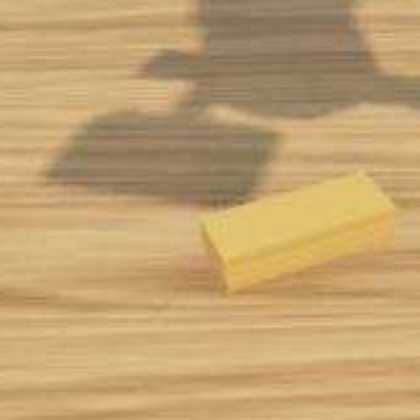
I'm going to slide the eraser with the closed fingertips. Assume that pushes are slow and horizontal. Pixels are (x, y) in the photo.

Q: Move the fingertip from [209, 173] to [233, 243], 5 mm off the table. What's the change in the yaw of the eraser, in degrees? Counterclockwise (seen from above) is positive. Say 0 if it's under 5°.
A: 29
